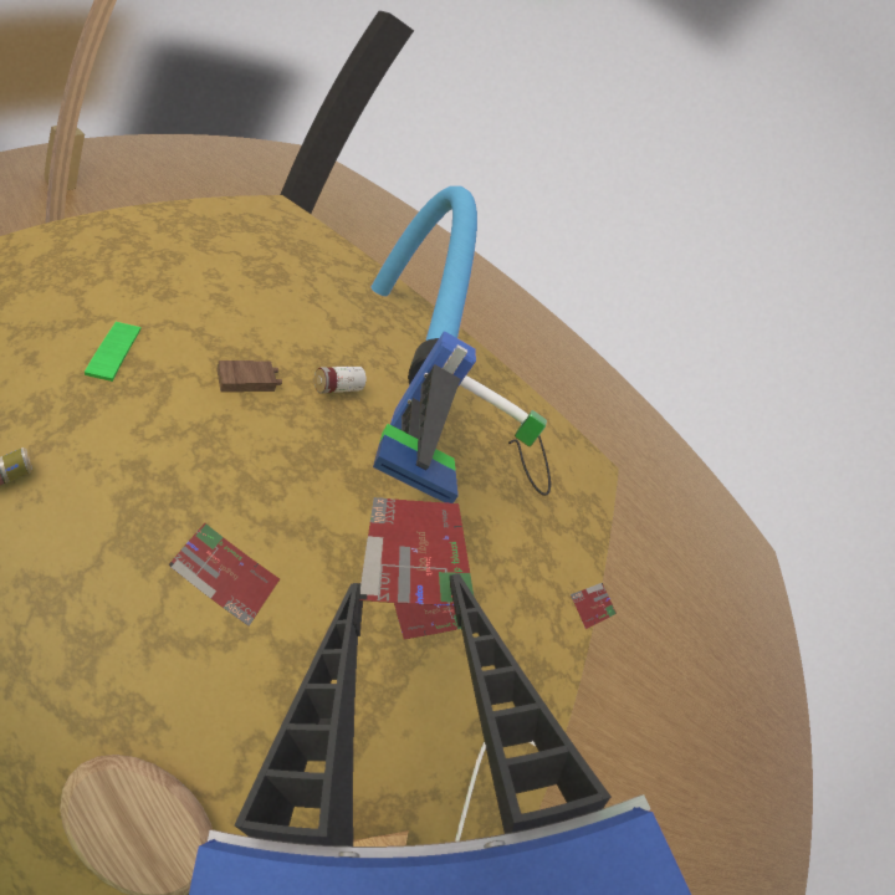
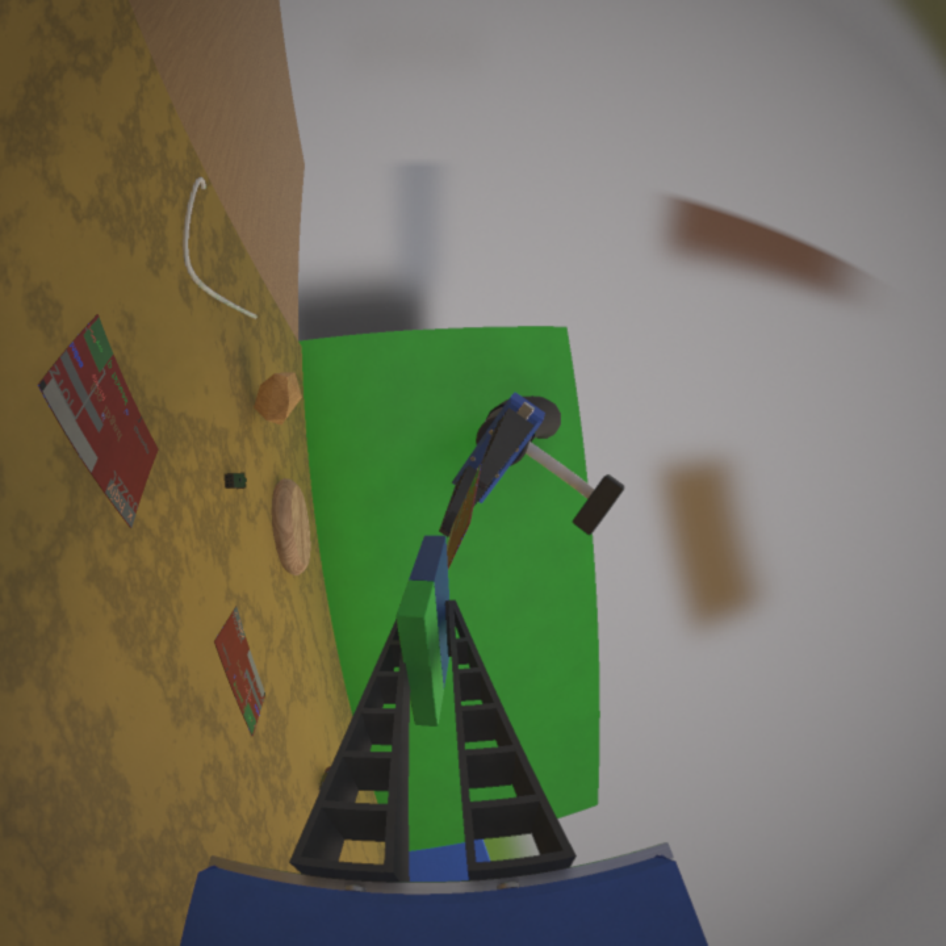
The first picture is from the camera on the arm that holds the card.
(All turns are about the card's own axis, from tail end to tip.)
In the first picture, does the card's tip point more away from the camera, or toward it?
Away
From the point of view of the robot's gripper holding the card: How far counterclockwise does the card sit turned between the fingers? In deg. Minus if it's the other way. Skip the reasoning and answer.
-10
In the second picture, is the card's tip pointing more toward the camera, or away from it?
Toward
